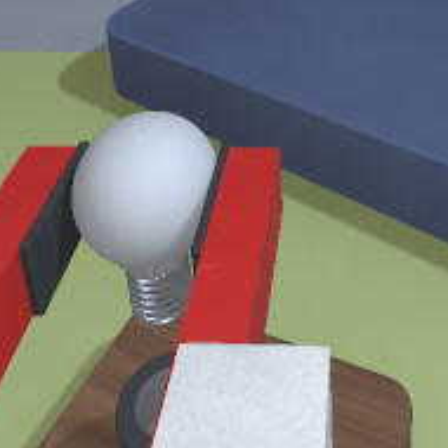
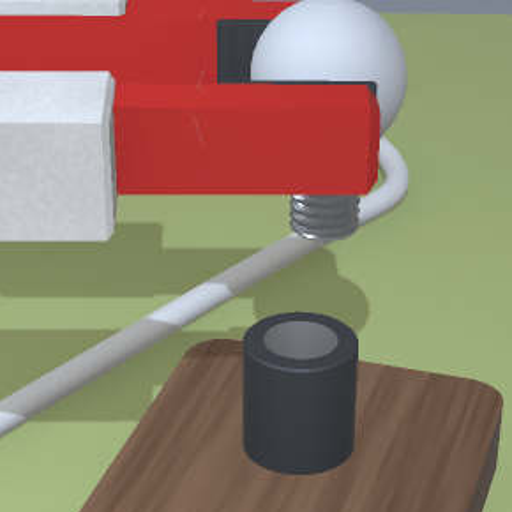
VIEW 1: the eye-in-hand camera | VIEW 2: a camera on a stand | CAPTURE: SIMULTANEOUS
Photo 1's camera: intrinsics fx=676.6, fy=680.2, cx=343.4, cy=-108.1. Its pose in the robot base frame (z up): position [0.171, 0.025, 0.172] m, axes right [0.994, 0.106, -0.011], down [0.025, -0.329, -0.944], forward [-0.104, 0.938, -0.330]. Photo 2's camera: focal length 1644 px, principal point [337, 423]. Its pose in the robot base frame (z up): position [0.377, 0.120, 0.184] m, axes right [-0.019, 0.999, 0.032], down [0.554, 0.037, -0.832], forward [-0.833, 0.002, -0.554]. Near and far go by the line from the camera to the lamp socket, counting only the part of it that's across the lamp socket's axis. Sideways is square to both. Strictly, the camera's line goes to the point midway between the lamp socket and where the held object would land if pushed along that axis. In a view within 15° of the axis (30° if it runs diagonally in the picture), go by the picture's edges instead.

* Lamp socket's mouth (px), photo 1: [169, 399]
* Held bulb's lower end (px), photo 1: [162, 299]
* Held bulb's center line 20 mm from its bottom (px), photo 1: [151, 216]
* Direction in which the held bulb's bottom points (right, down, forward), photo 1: [0.01, 0.94, 0.33]
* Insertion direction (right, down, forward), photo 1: [0.01, 0.94, 0.33]
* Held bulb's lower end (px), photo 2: [324, 227]
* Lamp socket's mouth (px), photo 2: [300, 339]
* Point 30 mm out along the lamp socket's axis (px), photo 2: [304, 186]
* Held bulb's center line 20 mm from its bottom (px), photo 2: [327, 117]
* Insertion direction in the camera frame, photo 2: [-0.03, 0.83, 0.55]
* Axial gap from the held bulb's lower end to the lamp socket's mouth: 0.0223 m
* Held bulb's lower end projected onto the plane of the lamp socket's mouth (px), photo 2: [320, 339]
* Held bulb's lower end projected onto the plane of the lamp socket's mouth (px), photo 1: [173, 381]
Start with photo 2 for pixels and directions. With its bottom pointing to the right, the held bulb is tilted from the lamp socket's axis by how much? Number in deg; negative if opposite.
0
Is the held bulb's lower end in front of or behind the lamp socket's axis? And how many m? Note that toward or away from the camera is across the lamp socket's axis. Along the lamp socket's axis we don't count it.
0.0003 m behind
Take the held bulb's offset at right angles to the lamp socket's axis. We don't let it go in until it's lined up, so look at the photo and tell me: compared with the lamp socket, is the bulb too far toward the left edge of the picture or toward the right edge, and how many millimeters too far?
Toward the right edge, 3.5 mm
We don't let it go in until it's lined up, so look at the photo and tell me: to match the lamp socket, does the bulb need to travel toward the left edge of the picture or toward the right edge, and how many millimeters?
Toward the left edge, 3.5 mm
